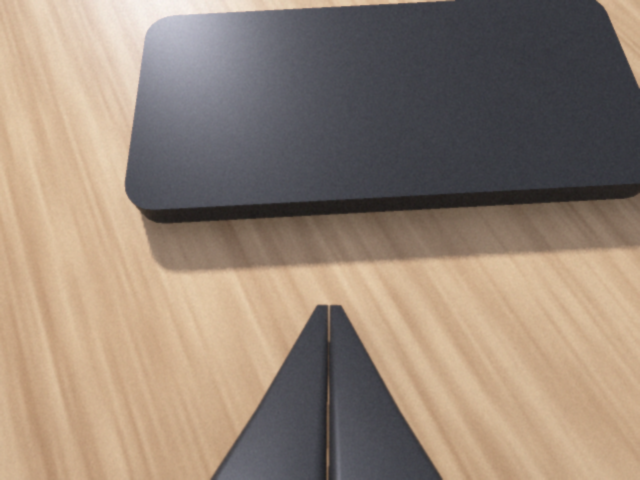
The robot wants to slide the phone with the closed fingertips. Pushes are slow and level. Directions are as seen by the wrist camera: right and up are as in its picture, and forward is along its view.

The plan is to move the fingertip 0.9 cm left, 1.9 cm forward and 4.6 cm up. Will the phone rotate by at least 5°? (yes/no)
yes
